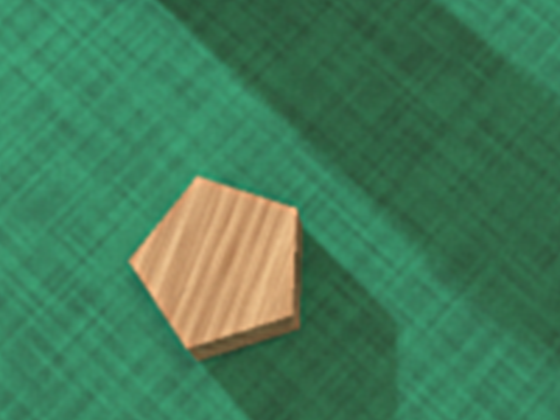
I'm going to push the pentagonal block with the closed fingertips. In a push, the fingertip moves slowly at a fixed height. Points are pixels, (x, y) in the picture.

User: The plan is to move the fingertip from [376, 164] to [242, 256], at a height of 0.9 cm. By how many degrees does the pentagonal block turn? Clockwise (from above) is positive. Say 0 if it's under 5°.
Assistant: 0
